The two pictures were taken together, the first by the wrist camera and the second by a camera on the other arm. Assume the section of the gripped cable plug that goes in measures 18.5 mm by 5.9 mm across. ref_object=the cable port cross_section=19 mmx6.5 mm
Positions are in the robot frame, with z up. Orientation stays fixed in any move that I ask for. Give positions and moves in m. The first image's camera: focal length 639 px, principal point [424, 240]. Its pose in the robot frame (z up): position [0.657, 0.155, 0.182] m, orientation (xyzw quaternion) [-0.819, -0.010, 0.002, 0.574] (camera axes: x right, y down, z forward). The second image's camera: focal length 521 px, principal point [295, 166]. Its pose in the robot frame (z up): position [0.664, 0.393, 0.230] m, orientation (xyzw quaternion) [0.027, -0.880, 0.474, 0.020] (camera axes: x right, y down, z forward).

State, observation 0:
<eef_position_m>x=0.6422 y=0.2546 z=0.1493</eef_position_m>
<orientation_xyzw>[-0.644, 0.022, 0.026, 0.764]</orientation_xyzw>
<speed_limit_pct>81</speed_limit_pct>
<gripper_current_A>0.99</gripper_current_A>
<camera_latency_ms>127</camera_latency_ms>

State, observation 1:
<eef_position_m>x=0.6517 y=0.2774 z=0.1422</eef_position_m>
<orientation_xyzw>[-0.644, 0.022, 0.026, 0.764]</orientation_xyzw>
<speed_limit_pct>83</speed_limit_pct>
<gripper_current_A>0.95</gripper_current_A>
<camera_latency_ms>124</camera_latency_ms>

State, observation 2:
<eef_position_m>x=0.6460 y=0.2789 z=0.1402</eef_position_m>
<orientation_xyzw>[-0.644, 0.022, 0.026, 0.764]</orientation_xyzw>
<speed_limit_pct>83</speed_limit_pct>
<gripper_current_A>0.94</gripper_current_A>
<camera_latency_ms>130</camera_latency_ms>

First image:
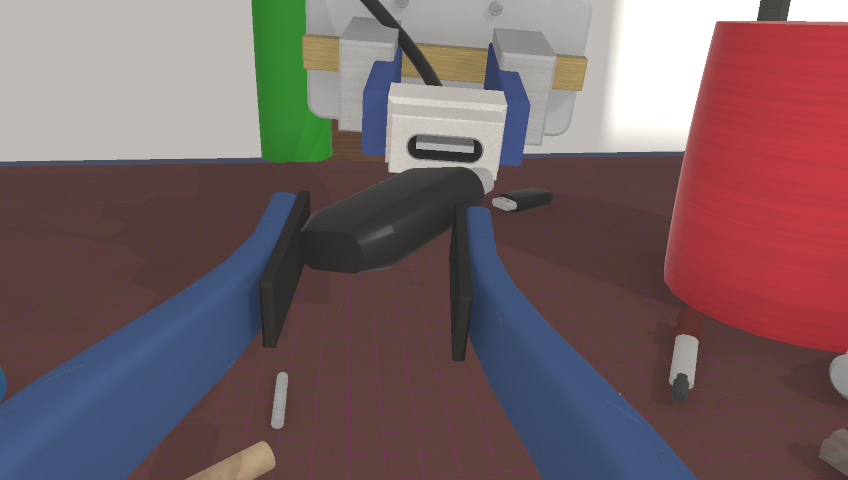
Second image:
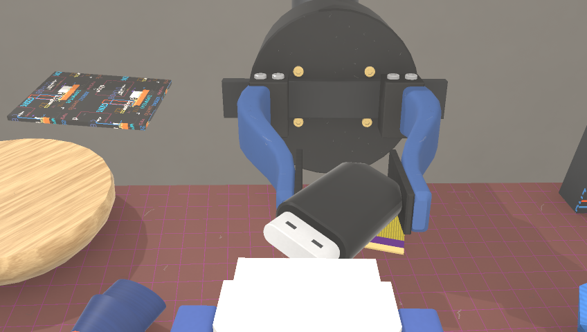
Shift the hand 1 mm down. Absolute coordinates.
x=0.6460 y=0.2789 z=0.1392
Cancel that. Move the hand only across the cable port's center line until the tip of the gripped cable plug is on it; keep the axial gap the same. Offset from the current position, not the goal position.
x=-0.0034 y=-0.0002 z=0.0012
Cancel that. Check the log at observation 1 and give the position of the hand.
x=0.6517 y=0.2774 z=0.1422
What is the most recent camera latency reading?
130 ms
